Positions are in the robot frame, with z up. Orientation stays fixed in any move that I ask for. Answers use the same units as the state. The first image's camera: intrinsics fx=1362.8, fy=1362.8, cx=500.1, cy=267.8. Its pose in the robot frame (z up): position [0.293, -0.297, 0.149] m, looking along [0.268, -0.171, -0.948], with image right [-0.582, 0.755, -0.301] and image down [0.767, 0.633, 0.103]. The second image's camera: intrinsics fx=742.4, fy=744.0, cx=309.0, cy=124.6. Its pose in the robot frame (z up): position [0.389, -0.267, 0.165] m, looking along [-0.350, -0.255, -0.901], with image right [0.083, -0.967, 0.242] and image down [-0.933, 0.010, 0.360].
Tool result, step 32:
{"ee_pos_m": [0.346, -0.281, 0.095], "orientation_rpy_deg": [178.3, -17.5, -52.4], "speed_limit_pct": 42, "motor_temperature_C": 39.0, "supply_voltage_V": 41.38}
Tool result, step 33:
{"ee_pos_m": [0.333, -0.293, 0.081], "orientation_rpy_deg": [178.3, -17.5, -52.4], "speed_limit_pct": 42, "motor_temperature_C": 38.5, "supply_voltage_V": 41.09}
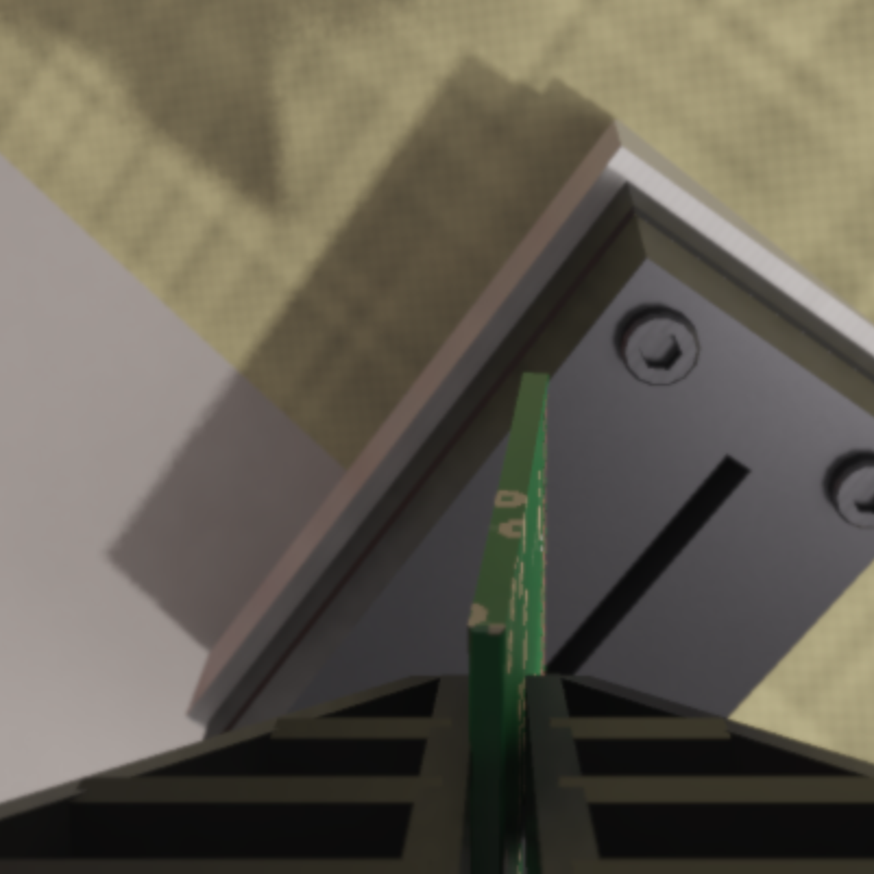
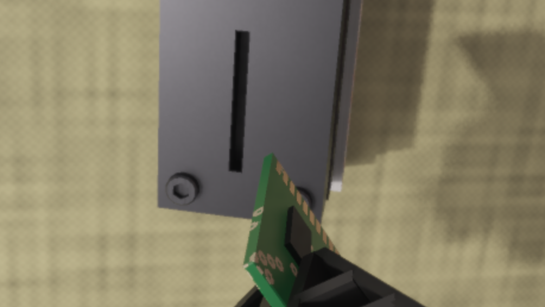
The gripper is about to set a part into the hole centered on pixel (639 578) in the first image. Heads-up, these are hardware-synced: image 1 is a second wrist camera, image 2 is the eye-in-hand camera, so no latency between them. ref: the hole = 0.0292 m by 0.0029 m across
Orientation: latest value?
[178.3, -17.5, -52.4]

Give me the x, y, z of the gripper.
[0.333, -0.293, 0.081]

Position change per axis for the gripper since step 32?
[-0.013, -0.012, -0.014]

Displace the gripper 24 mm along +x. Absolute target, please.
[0.357, -0.293, 0.081]

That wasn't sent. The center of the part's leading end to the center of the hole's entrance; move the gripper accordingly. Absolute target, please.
[0.342, -0.285, 0.048]
